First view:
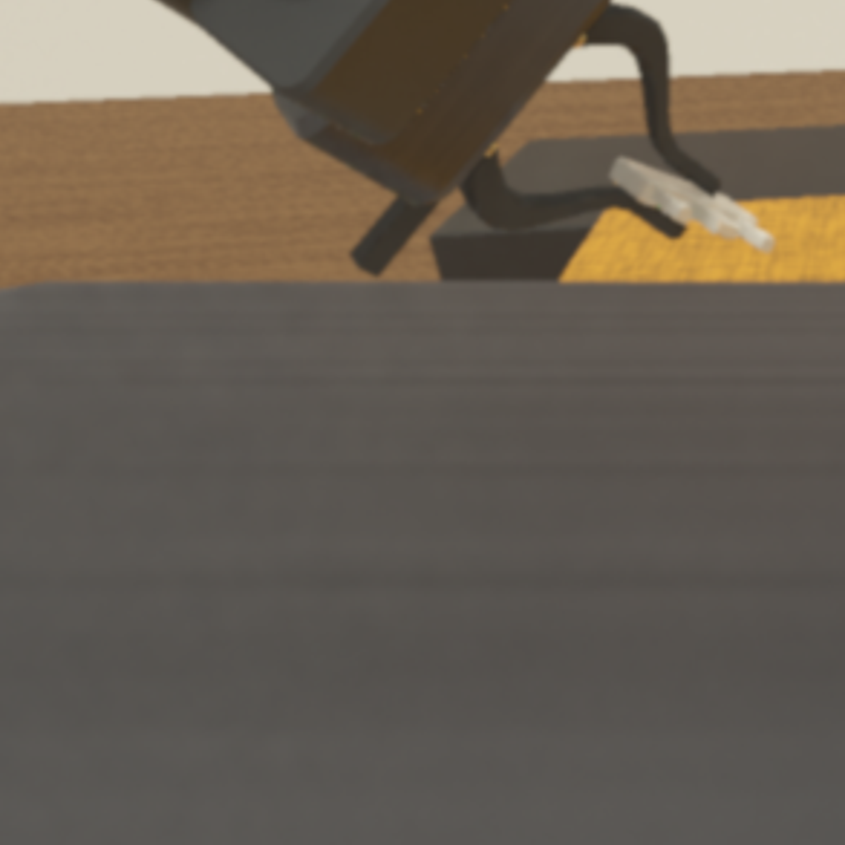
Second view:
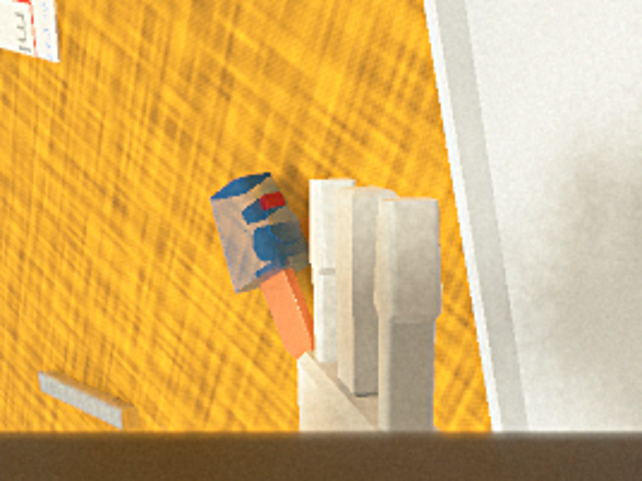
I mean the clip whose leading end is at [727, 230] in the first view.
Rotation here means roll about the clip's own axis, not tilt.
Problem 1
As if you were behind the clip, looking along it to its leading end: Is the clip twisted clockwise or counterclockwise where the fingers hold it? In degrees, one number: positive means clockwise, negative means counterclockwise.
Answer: 15.0
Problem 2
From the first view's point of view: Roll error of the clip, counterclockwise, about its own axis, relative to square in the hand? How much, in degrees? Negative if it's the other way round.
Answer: 15.0
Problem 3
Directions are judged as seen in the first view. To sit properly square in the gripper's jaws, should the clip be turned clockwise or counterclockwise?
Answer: Clockwise
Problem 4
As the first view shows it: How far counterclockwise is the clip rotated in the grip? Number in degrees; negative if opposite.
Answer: 15.0
